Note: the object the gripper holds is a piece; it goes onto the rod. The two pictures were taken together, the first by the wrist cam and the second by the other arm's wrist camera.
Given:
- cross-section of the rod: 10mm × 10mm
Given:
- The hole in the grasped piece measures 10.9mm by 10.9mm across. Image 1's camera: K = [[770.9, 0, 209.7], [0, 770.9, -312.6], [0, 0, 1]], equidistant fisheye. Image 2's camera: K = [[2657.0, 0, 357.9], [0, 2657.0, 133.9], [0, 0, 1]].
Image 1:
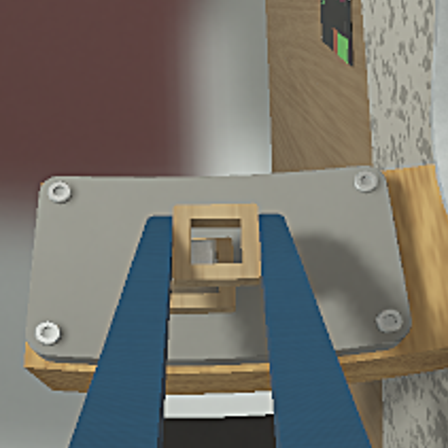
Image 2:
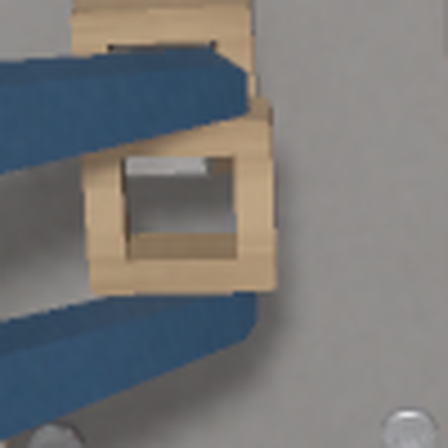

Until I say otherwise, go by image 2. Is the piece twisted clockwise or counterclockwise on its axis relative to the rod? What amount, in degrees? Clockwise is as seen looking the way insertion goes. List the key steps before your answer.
Across its leading end, its midline runs from (90, 184) to (274, 180)
Matched to the rod, that would run from (90, 186) to (274, 179)
So it's rolled about 1° clockwise
=> 1 degree clockwise
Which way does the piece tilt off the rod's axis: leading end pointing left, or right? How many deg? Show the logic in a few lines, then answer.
Leading end at (182, 182)
10 mm back along its center line: (177, 225)
If it were straight, that would be at (177, 224)
The difference has a component of 0.0 px right
At about 10.52 px/mm, that's 0.0 / 10.52 = 0.0 mm
Its back end leans asin(0.0 / 10) = 0° that way
=> 0 degrees
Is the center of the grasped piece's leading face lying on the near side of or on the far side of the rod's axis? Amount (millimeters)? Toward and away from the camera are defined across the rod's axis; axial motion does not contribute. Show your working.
Image 2: leading end at (182, 182), rod at (160, 134)
Image 1: leading end at (216, 250), rod at (192, 258)
Let g be the gap along the axis, d the offset away from image 2's camera, and s the offset to the right in image 2
s ≈ 2.8 mm
In image 2 it looks 4.4 mm out along the axis: 0.39 g + 0.92 d - 0.01 s = 4.4
In image 1 it looks 1.5 mm out along the axis: 0.32 g - 0.24 d + 0.91 s = 1.5
Solving: g = 0.3 mm, d = 4.7 mm
=> 4.7 mm to the far side
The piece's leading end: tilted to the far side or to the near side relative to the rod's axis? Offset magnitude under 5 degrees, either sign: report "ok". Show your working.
If it were straight, the piece would be seen about 24° from end-on
It's seen about 24° from end-on
Its back end leans 24 - 24 = 0°
=> ok
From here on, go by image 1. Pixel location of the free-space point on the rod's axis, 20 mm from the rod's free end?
(189, 228)
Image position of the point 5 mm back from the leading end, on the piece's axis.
(216, 242)
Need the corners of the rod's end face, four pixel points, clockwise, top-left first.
(172, 242), (211, 241), (212, 275), (173, 275)
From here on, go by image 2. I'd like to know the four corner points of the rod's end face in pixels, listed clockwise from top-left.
(114, 96), (200, 93), (205, 172), (120, 175)
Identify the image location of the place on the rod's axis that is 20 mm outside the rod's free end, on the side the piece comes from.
(148, 218)
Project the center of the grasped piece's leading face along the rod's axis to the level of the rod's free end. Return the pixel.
(182, 182)
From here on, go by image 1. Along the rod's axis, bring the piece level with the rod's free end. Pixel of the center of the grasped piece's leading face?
(216, 250)
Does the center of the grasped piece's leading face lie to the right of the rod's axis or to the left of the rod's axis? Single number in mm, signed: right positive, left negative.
5.2
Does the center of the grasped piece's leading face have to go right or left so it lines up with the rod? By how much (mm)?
5.2 mm left
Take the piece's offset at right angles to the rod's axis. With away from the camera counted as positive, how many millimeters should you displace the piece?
-1.7 mm
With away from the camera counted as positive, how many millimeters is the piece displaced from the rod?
1.7 mm
